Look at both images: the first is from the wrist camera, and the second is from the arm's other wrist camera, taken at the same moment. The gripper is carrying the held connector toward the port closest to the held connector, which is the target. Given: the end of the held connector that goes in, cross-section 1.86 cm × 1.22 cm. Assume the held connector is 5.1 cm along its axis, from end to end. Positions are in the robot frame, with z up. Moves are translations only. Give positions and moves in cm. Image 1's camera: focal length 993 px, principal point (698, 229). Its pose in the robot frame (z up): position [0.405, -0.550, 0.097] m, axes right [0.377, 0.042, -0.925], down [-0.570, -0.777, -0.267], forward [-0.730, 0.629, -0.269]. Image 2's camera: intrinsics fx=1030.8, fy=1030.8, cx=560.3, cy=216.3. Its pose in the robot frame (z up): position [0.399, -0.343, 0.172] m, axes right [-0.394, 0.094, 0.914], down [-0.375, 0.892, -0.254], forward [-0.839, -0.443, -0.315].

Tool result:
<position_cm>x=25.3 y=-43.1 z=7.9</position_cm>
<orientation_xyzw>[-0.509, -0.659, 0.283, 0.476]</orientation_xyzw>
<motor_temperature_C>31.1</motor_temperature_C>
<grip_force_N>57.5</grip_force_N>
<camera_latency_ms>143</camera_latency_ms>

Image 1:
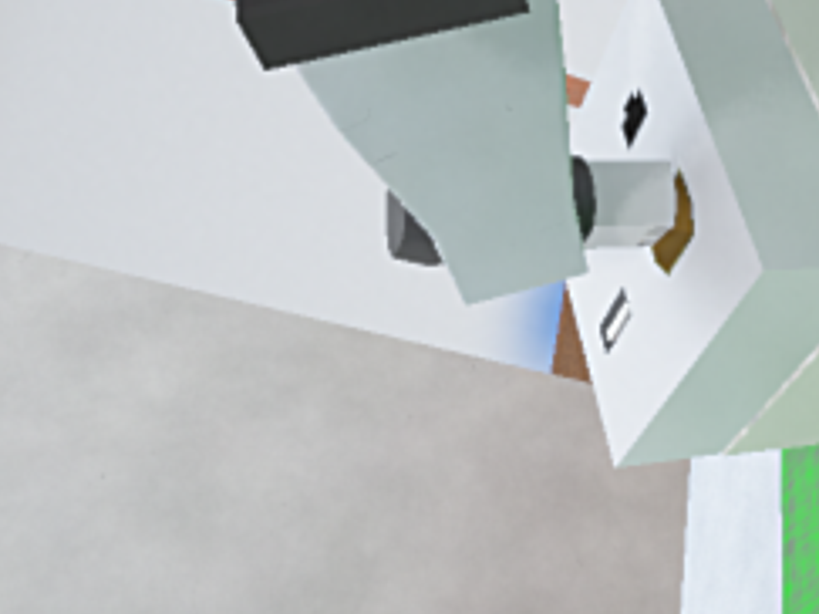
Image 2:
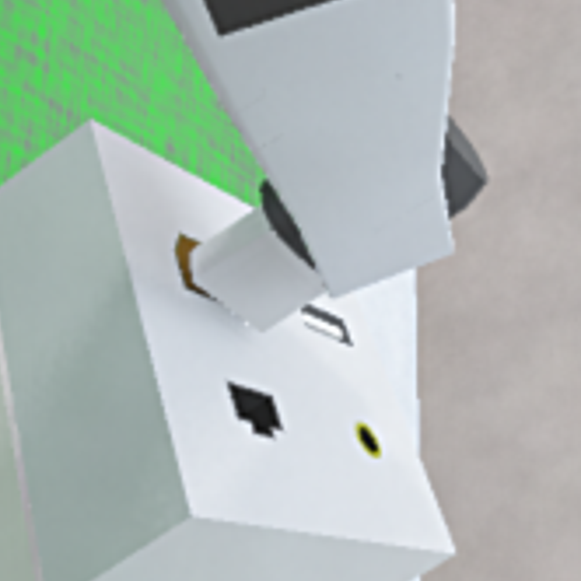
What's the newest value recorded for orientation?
[-0.509, -0.659, 0.283, 0.476]
